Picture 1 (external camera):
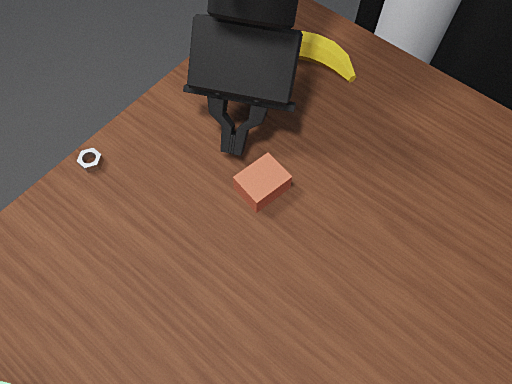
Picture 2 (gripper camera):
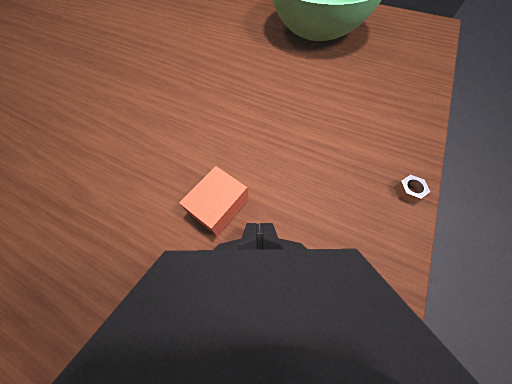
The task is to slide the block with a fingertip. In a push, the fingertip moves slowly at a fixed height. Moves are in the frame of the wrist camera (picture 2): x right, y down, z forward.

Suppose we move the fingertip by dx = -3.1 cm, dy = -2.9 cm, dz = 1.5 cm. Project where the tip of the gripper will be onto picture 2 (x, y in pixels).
(221, 194)

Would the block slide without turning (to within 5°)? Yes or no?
No
